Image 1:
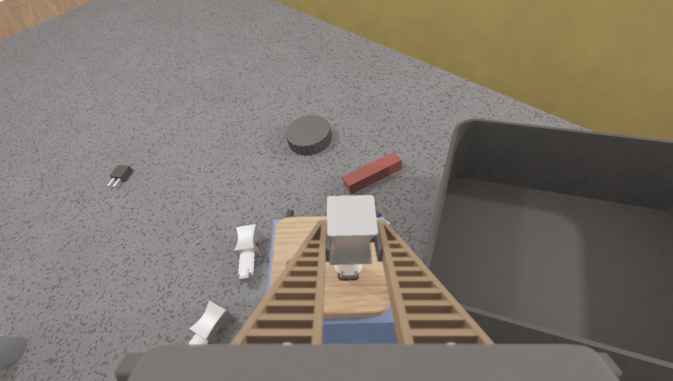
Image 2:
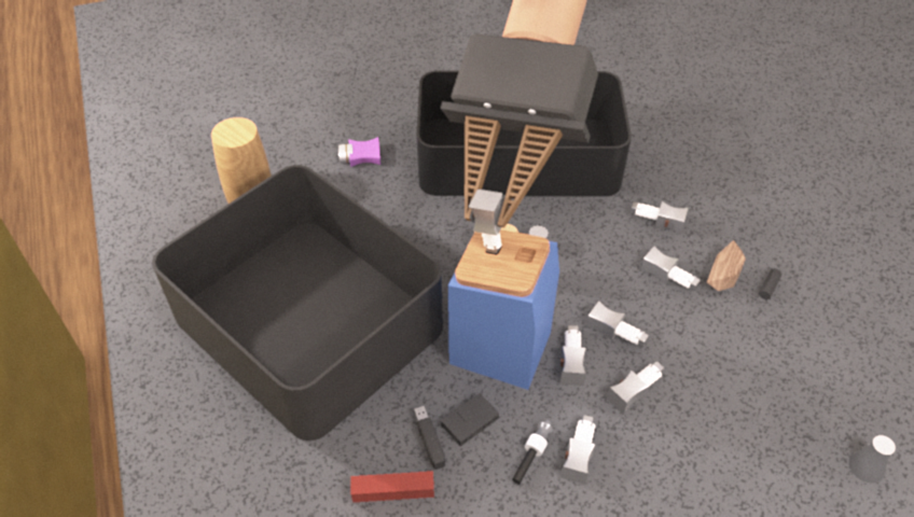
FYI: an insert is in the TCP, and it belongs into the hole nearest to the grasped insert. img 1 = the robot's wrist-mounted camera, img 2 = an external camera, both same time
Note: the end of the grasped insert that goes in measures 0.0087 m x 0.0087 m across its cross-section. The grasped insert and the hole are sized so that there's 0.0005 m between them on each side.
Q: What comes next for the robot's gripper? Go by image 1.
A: It's lined up and straight, so guide it straight in.

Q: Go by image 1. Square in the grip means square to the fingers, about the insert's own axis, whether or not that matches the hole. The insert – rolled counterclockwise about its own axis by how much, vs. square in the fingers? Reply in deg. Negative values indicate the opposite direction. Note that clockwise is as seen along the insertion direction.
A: +2
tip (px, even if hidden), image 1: [348, 270]
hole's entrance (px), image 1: [348, 270]
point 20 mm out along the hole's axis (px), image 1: [349, 251]
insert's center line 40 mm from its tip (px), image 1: [350, 227]
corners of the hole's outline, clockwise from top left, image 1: [338, 262], [357, 261], [358, 279], [338, 280]
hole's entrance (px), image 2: [493, 249]
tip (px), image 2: [493, 248]
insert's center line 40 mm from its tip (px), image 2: [487, 210]
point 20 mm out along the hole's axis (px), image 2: [490, 230]
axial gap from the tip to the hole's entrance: 0.4 mm
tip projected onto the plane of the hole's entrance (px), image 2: [493, 249]
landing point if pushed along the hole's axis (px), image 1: [348, 270]
